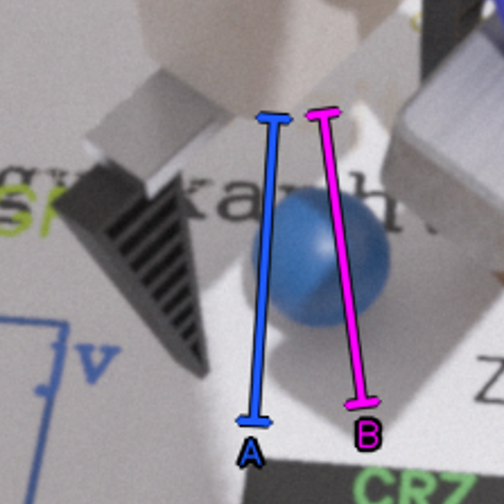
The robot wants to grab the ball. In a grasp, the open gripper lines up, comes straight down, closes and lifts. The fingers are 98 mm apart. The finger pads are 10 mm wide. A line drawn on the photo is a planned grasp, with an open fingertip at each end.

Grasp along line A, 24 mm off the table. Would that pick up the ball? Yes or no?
No
